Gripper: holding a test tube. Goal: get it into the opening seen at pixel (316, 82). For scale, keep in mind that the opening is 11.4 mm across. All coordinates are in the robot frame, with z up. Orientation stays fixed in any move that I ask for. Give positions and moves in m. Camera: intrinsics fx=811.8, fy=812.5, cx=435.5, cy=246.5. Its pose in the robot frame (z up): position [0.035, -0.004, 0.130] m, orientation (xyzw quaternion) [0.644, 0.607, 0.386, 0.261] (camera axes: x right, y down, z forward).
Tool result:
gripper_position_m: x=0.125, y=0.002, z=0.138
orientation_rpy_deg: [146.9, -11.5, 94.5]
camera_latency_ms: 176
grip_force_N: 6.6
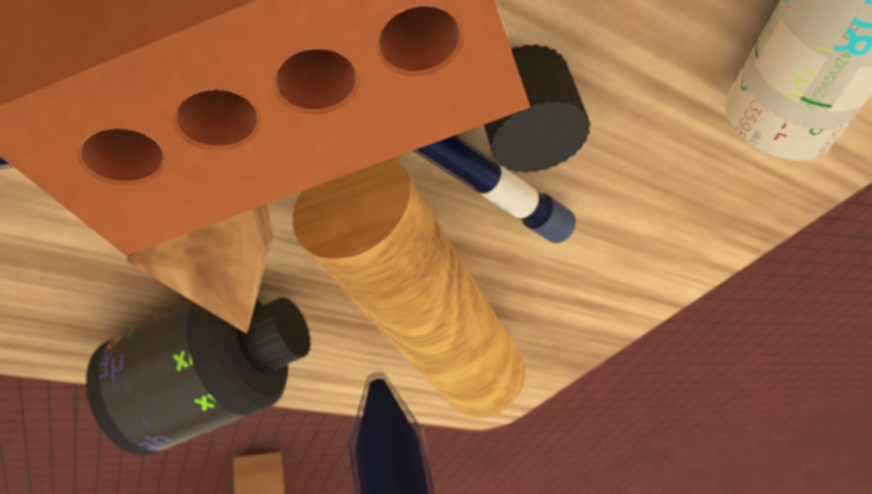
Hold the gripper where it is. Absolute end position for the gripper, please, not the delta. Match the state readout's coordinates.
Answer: x=0.125, y=0.002, z=0.138
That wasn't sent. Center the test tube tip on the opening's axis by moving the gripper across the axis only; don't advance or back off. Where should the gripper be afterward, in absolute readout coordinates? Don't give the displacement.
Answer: x=0.119, y=0.000, z=0.138
